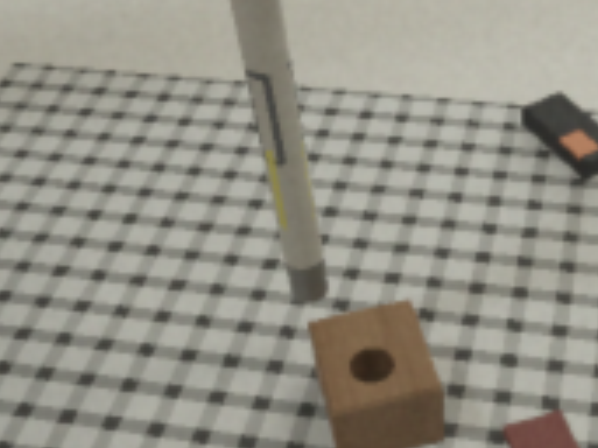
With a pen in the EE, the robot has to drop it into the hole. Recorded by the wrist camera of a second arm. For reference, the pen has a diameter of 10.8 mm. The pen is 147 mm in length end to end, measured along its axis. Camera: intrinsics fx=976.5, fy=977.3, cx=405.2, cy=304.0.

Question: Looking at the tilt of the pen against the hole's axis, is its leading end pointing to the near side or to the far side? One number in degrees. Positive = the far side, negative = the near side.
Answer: -1

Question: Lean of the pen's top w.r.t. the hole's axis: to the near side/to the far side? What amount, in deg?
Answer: 1° to the far side

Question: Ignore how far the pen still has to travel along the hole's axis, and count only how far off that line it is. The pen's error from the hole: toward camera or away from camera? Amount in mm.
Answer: Away from camera, 29 mm.

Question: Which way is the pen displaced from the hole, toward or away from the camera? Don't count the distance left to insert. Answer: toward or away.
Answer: away

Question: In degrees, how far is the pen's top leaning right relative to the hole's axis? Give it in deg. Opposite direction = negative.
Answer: -1
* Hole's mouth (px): [371, 365]
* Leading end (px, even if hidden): [310, 291]
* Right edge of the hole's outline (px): [394, 361]
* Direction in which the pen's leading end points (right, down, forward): [0.06, 0.68, 0.74]
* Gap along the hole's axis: 0 mm
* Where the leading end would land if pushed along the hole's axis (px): [310, 292]
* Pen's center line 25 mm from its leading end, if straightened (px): [299, 227]
